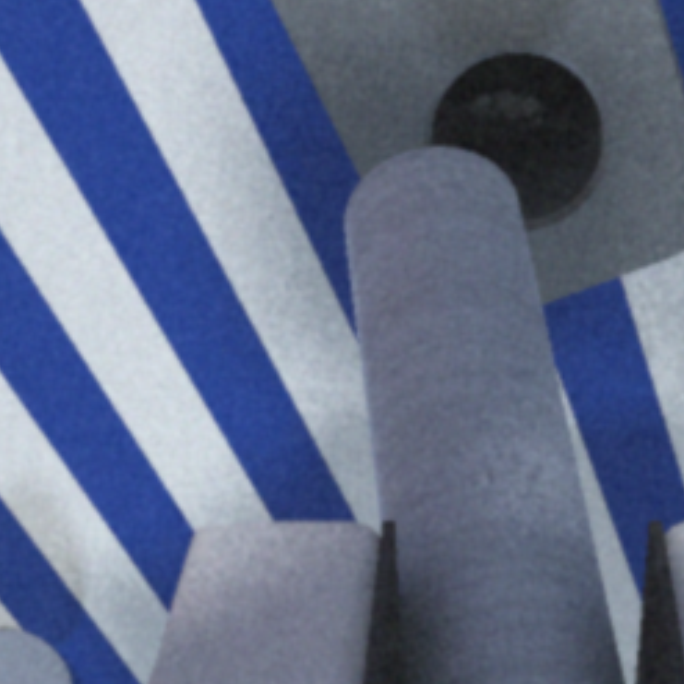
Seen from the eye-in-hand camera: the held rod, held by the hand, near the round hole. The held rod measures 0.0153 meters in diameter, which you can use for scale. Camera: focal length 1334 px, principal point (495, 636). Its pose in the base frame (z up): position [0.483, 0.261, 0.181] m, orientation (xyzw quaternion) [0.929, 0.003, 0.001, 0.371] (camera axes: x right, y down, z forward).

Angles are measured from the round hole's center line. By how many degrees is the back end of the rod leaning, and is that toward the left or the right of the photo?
9°, toward the right.

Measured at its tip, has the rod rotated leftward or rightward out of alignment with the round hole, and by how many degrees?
Leftward, 9°

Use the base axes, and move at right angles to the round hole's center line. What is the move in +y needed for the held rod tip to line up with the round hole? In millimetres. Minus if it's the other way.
2.6

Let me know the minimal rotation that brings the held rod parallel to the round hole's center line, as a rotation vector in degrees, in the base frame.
[-14, -8, 0]

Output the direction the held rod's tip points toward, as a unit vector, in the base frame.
[-0.14, 0.25, -0.96]
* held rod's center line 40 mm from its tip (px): (496, 599)
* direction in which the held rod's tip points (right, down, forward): [-0.14, -0.84, 0.52]
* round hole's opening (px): (517, 143)

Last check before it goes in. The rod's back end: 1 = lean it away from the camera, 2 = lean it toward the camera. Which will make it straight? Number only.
2

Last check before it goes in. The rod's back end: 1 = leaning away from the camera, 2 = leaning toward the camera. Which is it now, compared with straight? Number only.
1
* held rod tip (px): (432, 221)
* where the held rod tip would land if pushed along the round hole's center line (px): (436, 170)
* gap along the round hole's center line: 10.1 mm
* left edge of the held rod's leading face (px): (345, 227)
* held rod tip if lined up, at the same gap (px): (518, 193)

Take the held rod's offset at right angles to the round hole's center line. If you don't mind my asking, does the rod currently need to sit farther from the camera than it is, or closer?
closer
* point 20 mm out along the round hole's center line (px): (520, 248)
